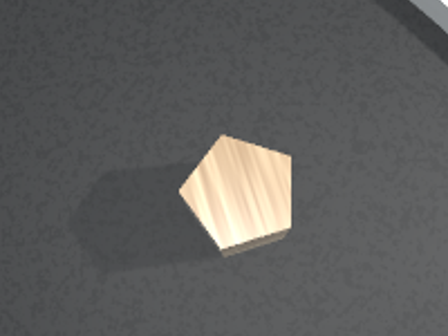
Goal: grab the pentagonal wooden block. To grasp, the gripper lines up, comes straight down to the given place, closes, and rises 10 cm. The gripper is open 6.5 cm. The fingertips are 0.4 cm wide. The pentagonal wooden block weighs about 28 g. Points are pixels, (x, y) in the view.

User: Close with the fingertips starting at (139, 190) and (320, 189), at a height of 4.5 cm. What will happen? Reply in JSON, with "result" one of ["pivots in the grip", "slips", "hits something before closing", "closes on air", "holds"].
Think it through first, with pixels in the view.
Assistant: Way in: clear.
Between the pads: nothing. They close 0.7 cm short of it.
Answer: {"result": "closes on air"}
